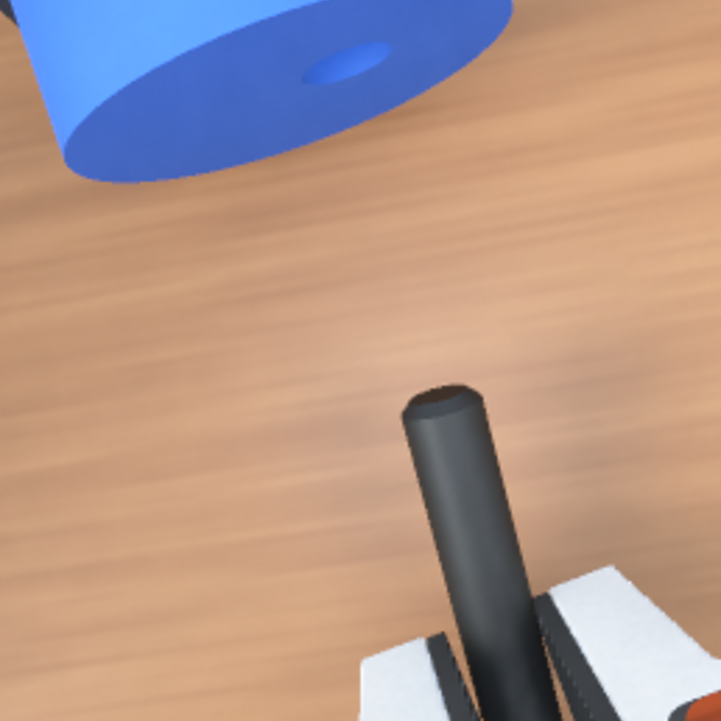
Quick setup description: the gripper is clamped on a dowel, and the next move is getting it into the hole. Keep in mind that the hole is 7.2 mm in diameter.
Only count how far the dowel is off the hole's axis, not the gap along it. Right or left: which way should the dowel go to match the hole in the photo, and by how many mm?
Right, 1.4 mm
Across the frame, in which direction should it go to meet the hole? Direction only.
right
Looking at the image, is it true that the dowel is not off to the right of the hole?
Yes
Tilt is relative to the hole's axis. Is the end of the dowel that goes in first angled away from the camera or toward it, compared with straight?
toward
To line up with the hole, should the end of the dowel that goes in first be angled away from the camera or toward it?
away
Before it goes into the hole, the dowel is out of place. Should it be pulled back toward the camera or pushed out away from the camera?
Pulled back
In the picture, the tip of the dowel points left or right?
right
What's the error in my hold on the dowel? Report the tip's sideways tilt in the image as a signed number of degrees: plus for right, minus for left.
4°
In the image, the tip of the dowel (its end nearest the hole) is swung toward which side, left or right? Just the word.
right
